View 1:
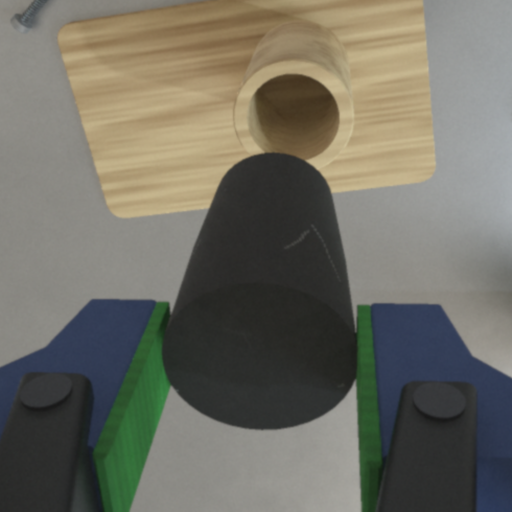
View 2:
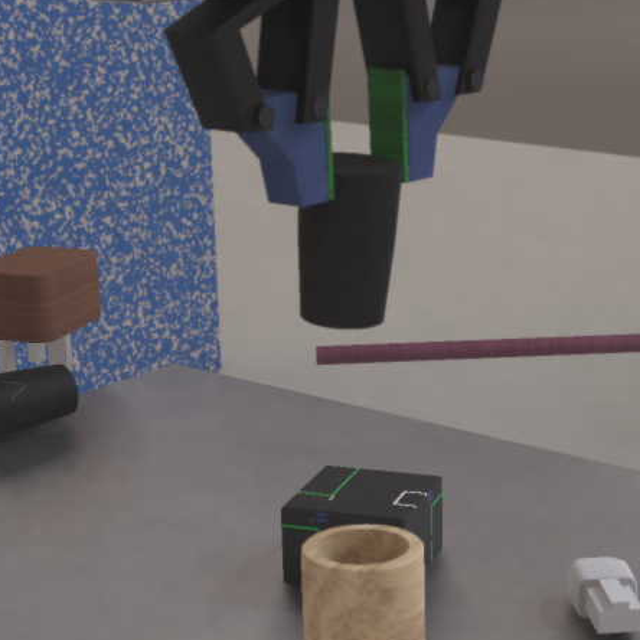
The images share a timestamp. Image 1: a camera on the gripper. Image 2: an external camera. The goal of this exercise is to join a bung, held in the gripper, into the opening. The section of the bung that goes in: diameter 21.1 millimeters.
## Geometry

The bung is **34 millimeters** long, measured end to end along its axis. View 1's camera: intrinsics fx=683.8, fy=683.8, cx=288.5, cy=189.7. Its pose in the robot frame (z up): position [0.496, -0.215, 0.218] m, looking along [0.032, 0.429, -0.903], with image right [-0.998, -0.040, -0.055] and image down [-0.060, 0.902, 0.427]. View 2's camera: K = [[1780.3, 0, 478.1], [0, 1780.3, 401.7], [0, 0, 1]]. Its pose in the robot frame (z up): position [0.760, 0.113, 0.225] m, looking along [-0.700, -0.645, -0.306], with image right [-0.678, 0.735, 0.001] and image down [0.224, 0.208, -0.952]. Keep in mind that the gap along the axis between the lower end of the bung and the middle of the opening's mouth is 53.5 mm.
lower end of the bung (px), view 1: (274, 205)
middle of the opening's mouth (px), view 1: (293, 118)
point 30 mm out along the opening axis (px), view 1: (285, 171)
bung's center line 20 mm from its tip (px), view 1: (267, 283)
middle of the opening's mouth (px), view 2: (362, 546)
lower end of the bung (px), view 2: (342, 316)
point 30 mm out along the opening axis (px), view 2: (360, 421)
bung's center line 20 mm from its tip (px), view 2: (347, 228)
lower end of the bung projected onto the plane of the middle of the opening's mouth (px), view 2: (347, 541)
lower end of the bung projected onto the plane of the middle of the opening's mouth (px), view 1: (291, 100)
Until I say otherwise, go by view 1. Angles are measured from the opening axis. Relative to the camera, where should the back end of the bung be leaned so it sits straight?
Toward the camera
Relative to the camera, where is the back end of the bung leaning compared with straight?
Away from the camera
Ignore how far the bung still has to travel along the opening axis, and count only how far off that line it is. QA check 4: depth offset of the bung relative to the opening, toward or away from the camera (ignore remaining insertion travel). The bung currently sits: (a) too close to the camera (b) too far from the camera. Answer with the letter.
a
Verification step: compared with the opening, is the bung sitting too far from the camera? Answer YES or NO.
NO
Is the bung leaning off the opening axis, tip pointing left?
yes
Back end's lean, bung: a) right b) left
a
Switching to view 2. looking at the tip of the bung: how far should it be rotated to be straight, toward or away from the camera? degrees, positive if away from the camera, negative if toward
-2°
